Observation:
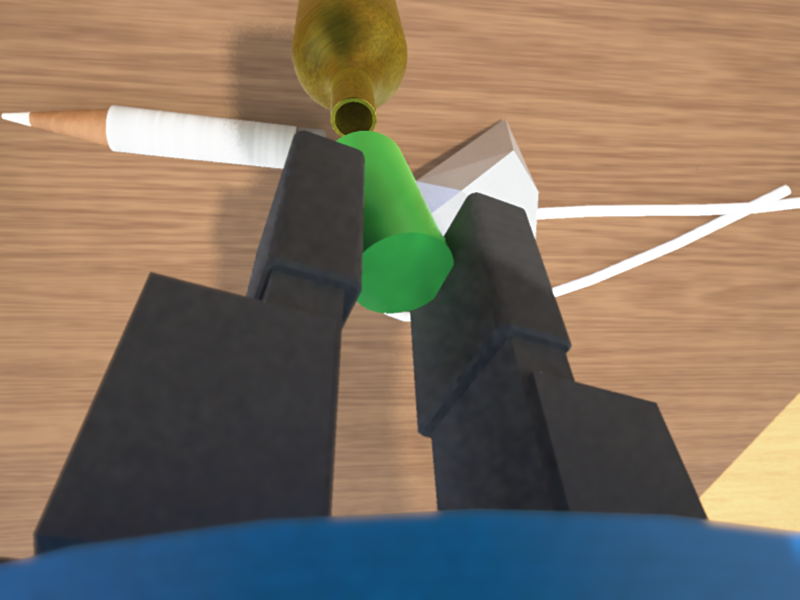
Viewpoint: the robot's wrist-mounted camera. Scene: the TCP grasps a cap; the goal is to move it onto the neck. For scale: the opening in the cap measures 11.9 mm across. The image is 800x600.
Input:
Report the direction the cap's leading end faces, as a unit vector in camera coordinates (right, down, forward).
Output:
[-0.25, -0.67, 0.70]

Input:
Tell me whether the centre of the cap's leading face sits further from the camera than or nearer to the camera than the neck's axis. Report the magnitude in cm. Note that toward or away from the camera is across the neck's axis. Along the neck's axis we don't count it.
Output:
0.1 cm further

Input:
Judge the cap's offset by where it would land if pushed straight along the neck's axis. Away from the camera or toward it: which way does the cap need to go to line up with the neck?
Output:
toward

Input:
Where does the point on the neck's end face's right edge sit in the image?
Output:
[377, 118]

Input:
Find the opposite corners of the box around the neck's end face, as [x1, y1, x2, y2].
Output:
[330, 97, 377, 141]

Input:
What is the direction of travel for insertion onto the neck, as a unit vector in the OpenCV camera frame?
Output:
[-0.09, -0.68, 0.73]

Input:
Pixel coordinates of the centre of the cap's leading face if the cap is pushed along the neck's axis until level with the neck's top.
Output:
[358, 122]

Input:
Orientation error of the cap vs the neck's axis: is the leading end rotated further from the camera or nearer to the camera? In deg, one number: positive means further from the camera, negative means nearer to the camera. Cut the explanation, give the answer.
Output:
-1

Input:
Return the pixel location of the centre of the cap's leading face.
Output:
[361, 169]

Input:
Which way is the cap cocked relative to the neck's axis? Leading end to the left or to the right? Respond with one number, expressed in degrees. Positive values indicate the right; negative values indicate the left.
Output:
-9

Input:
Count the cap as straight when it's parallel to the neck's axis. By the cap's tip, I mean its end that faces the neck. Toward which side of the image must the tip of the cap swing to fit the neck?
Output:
Right

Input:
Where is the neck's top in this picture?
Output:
[353, 119]
